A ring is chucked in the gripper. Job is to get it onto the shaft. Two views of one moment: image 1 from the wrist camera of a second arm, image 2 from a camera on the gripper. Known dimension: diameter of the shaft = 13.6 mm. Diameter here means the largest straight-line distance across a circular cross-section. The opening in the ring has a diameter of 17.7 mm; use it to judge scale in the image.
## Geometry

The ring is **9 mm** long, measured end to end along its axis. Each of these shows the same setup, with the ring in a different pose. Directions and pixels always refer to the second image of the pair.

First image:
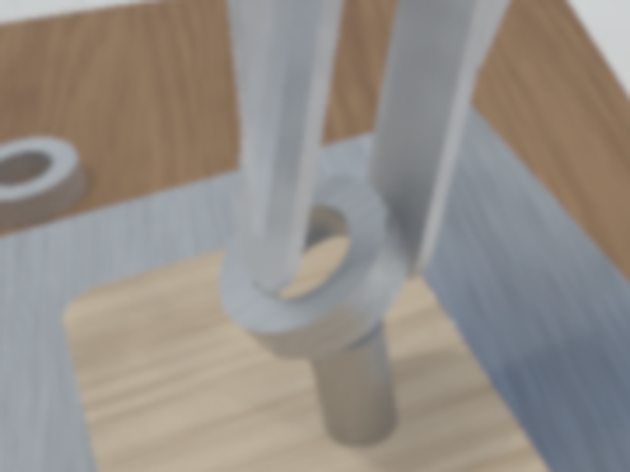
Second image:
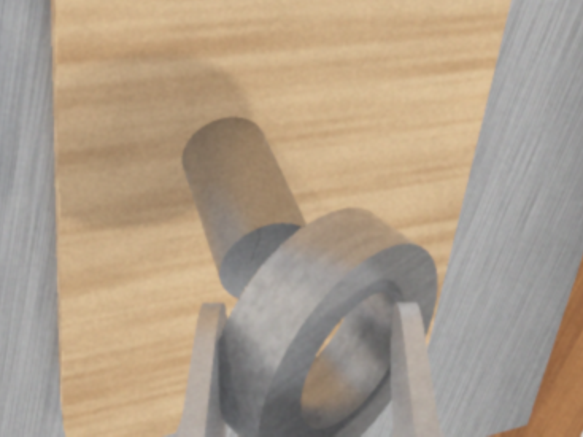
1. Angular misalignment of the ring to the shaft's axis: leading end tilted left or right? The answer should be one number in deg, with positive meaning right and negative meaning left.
-23.1

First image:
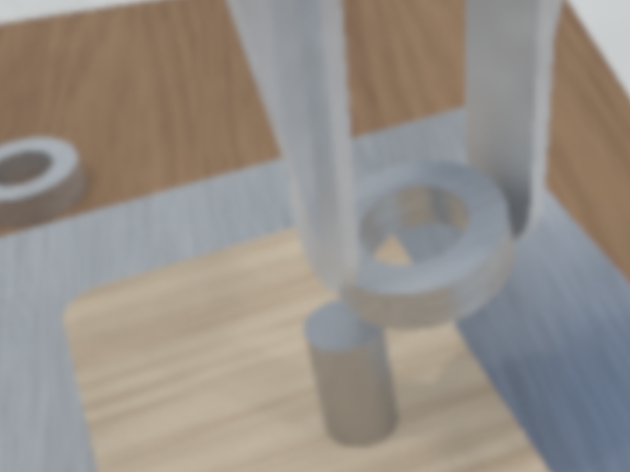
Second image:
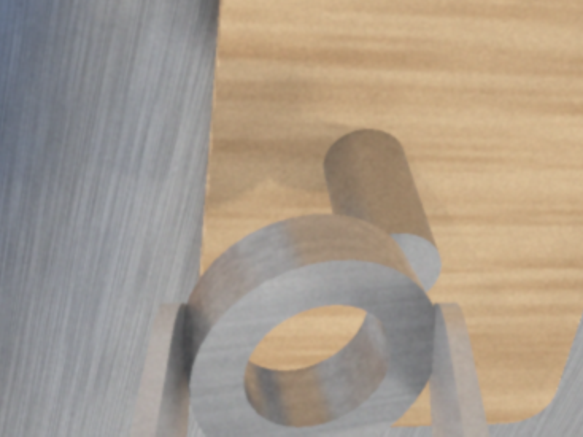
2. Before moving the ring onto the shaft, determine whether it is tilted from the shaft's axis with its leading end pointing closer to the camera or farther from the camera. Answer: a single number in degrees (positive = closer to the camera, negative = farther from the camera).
-3.2
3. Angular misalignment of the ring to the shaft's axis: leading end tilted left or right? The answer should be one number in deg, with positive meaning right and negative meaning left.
-8.9

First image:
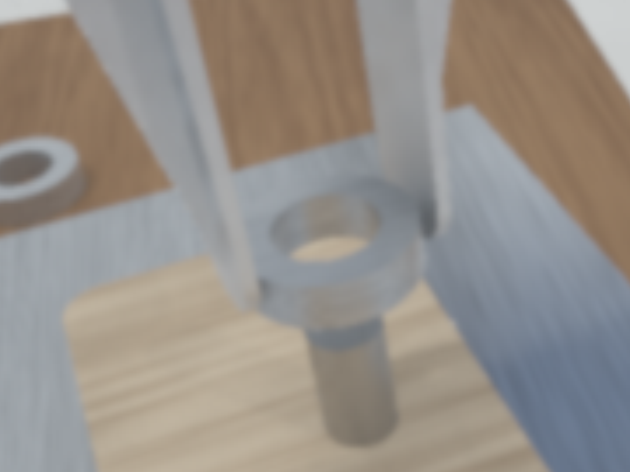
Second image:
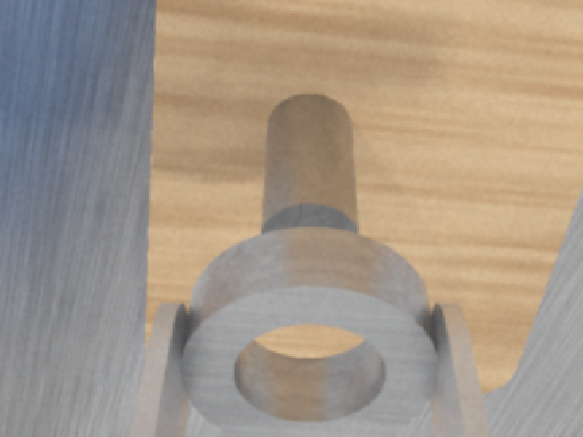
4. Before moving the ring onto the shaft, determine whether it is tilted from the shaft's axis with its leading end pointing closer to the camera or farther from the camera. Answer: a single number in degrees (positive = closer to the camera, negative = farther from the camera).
0.0
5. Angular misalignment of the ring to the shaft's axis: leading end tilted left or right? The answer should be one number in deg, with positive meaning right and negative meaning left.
0.0

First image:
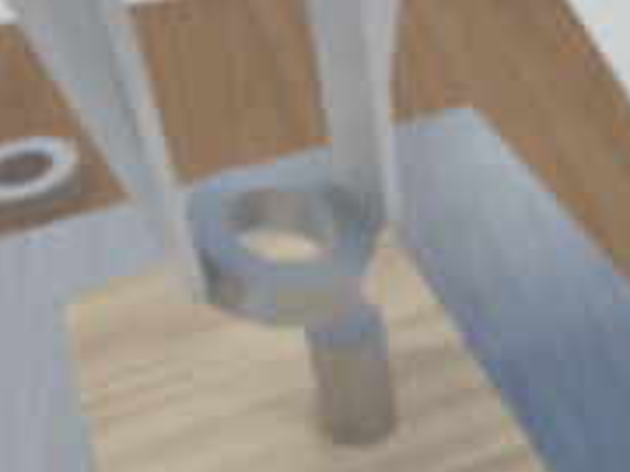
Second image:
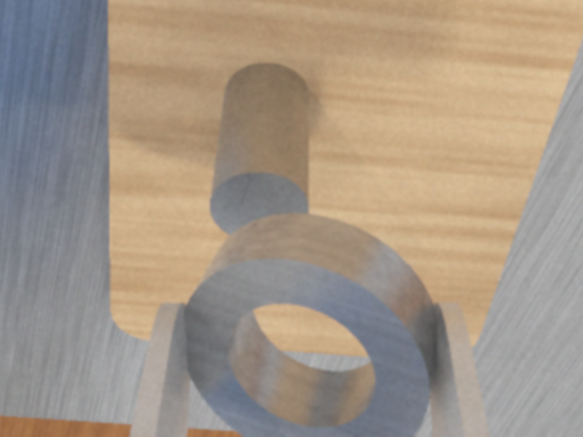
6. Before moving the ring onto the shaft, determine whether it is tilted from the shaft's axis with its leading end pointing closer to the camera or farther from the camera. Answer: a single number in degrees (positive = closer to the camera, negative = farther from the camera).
-10.2
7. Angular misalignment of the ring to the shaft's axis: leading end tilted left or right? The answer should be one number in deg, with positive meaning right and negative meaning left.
16.0
